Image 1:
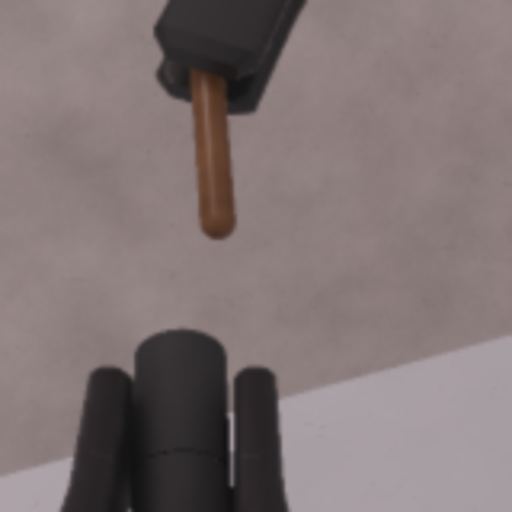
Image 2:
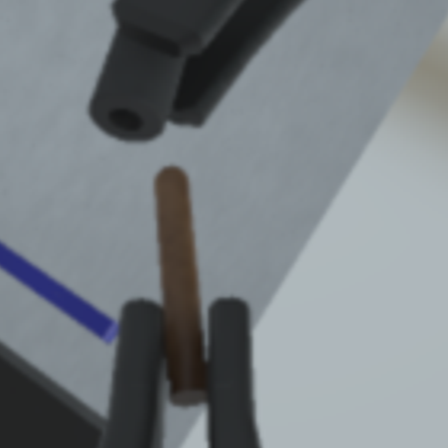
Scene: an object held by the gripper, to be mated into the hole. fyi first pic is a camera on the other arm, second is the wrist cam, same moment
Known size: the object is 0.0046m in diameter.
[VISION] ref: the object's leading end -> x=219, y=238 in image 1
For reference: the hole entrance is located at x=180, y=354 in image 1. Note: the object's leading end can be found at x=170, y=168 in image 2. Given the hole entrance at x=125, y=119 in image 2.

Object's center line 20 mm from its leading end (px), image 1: x=208, y=98
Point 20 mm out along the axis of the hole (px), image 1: x=179, y=226
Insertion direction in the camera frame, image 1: [0.04, 0.65, -0.76]
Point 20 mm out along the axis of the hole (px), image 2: x=85, y=244
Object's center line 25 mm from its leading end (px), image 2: x=186, y=358
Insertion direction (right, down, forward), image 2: [0.19, -0.70, 0.68]
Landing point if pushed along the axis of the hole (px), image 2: x=187, y=106
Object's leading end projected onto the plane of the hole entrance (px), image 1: x=222, y=307
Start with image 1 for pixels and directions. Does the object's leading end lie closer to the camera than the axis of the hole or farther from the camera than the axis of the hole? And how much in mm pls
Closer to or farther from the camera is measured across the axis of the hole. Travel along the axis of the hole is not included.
Closer, 9 mm
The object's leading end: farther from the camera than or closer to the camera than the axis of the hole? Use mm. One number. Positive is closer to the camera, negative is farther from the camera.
9
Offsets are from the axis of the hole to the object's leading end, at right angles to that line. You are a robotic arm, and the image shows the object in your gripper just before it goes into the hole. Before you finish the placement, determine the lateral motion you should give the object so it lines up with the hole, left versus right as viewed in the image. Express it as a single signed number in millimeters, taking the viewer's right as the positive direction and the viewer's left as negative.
-5 mm
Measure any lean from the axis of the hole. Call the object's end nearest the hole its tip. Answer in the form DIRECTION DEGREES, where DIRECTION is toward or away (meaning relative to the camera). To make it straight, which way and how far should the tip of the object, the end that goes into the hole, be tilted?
toward 17.0
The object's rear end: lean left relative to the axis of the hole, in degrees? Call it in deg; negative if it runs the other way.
1.9
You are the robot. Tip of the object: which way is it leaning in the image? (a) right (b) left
a
